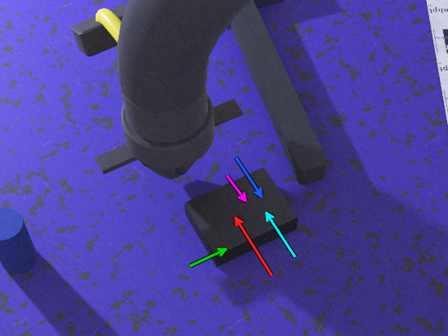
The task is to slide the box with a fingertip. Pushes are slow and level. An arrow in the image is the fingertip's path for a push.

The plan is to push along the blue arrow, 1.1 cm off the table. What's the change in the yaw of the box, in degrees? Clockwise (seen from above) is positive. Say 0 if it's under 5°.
24

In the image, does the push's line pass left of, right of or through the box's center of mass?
Right of it

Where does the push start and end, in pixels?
From (236, 158) to (261, 196)
